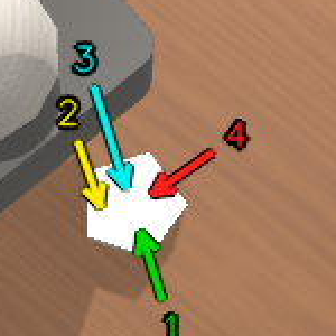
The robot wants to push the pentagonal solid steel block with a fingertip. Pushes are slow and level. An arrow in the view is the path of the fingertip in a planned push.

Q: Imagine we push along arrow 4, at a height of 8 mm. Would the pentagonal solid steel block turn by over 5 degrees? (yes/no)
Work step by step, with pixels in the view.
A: The push goes from (210, 153) to (153, 193).
In the view, it goes mostly left.
The center of mass is at (132, 206).
The push's line passes through the center of mass.
Pushing left, through the center of mass, slides it with almost no turn.
Answer: no
